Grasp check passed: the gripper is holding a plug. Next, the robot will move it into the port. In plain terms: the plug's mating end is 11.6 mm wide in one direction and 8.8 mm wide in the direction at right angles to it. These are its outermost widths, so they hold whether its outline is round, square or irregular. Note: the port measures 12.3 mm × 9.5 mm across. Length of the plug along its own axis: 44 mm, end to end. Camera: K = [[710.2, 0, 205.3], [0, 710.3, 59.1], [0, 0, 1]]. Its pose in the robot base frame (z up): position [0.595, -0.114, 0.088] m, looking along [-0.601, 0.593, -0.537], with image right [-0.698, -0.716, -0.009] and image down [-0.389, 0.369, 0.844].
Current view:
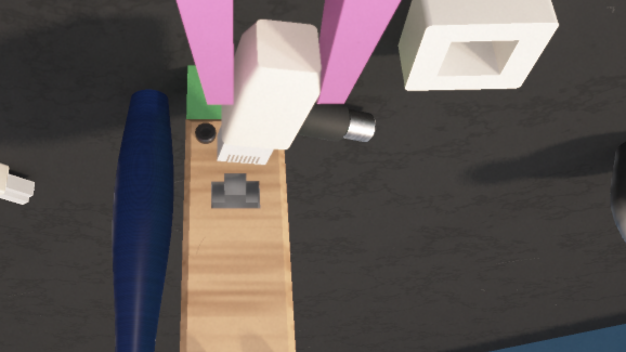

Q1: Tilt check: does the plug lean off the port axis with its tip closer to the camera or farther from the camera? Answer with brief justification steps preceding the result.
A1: Tip at [240, 150]
30 mm back along its center line: [270, 84]
If it were straight, that would be at [241, 87]
The difference has a component of 4.9 px farther from the camera
At about 4.25 px/mm, that's 4.9 / 4.25 = 1.2 mm
Its tail end leans asin(1.2 / 30) = 2° that way, so its tip points closer to the camera
=> Closer

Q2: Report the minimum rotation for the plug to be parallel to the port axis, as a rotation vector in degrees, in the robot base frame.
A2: [-1, -1, 11]

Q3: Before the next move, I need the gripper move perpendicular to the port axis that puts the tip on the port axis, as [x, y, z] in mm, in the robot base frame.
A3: [0.9, 1.0, 5.0]

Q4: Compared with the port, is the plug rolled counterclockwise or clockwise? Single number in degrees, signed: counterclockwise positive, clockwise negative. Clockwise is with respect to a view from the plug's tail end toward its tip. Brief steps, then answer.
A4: Across its tip, its midline runs from [216, 148] to [264, 152]
Matched to the port, that would run from [216, 148] to [264, 152]
So it's rolled about 0°
=> 0

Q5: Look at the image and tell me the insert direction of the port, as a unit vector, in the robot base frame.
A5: [-0.74, 0.67, 0.00]

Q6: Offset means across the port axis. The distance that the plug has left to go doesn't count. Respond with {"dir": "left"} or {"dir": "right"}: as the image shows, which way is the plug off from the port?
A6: {"dir": "right"}

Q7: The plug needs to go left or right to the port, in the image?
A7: Left

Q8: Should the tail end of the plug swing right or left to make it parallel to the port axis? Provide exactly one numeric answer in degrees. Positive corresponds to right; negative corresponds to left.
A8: -11

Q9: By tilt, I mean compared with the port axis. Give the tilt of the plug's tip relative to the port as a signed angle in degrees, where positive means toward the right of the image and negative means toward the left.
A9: -11°

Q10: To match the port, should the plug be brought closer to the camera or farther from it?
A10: Closer

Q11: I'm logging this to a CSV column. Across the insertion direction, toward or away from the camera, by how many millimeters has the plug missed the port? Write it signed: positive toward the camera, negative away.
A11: -5.0

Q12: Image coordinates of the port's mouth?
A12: [235, 194]

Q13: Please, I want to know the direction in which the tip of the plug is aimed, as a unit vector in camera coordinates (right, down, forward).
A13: [-0.16, 0.56, 0.81]

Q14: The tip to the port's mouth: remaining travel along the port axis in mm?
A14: 15.3 mm

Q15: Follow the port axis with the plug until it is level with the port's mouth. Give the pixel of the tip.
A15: [240, 176]

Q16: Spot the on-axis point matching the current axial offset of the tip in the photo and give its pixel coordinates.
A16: [235, 170]
